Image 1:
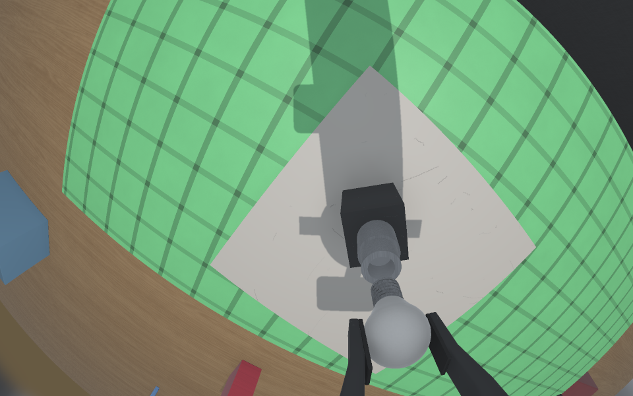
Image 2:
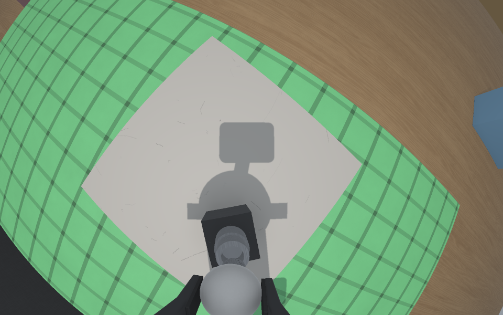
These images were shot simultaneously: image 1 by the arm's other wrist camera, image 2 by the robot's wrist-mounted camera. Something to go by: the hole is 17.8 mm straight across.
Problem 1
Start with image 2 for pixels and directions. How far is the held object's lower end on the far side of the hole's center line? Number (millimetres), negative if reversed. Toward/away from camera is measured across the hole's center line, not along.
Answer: +0.8
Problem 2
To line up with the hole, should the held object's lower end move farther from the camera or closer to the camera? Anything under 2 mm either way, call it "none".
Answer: none
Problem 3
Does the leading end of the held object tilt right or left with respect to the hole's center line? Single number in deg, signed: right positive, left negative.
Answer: +4
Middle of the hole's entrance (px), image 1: (381, 268)
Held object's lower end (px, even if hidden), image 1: (384, 287)
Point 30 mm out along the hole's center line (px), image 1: (385, 297)
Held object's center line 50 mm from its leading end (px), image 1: (401, 356)
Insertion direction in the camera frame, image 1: [0.12, -0.32, 0.94]
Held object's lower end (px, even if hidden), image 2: (233, 268)
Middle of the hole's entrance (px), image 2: (232, 256)
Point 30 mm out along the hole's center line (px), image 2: (234, 272)
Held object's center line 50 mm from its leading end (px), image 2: (229, 305)
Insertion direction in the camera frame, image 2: [-0.11, 0.08, 0.99]
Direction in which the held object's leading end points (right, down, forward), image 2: [-0.03, 0.12, 0.99]
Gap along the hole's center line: 21.9 mm
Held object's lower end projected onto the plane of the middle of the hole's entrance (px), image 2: (232, 257)
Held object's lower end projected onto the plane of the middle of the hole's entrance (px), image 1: (381, 267)
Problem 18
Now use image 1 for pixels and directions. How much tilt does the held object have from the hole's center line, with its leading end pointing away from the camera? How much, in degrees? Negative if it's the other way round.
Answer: -3
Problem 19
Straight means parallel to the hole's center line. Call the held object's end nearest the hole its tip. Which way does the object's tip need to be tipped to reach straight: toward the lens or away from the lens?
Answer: Away from the lens, by 3°.
